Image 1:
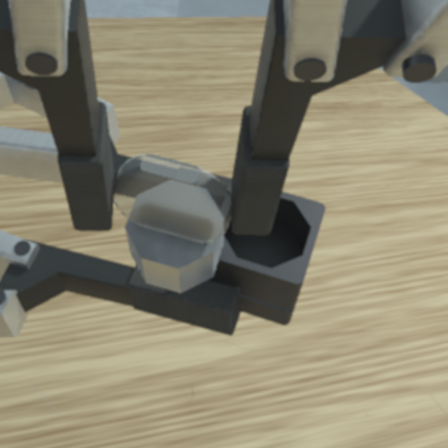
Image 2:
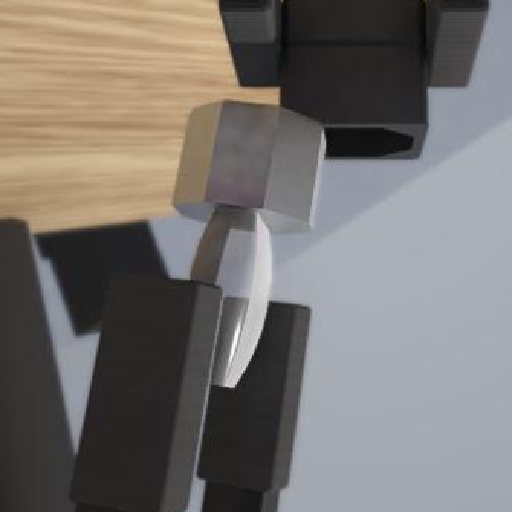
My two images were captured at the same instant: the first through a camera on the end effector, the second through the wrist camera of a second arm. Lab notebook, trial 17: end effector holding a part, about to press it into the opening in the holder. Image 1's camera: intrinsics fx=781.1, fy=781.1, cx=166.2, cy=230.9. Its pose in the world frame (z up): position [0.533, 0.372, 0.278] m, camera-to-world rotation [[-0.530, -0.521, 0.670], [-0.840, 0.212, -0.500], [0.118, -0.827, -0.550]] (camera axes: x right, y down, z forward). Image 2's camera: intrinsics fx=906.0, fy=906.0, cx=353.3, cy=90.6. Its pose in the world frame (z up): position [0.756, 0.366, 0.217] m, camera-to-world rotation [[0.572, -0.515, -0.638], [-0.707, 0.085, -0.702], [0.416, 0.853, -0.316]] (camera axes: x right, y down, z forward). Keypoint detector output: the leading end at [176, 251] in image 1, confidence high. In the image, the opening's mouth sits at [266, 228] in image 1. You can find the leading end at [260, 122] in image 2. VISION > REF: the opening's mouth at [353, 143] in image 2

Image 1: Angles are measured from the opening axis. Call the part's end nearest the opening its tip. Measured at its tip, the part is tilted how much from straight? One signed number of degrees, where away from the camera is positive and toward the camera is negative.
+7°
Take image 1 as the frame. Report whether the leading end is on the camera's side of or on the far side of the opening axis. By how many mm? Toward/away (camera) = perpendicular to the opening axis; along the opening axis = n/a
Camera's side, 10.8 mm
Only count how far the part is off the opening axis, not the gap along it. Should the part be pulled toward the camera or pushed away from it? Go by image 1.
pushed
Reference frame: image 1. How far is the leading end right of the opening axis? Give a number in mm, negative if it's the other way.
-20.8
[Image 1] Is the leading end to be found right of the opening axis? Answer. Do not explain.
No
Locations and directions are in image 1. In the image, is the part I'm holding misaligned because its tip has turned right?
Yes
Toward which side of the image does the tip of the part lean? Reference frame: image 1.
Right
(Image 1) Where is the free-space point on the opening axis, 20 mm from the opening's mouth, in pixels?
[276, 181]
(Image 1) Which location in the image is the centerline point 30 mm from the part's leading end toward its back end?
[171, 191]
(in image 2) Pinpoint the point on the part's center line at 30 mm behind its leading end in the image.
[226, 317]
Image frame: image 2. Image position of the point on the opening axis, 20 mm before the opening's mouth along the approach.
[353, 257]
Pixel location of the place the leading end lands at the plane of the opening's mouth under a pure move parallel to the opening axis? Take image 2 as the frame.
[260, 113]
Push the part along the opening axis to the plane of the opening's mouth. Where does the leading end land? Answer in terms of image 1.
[176, 254]
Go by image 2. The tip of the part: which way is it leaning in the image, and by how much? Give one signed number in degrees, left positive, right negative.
-7°
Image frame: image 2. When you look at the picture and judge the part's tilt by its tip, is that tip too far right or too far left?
The tip is too far right.
